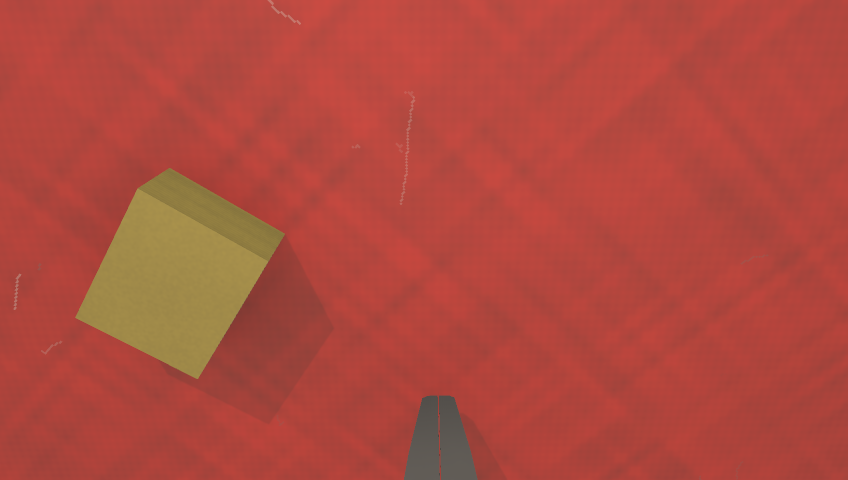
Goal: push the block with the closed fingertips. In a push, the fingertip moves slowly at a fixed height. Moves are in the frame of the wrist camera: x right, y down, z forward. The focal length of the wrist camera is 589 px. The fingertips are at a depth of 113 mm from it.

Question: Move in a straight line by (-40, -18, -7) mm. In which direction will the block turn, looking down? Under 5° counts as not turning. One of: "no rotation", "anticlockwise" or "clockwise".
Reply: clockwise

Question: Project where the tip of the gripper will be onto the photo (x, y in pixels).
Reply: (215, 315)

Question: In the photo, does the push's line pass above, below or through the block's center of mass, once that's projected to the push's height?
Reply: Below it

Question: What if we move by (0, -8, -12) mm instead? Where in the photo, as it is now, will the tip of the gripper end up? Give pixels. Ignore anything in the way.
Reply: (440, 377)
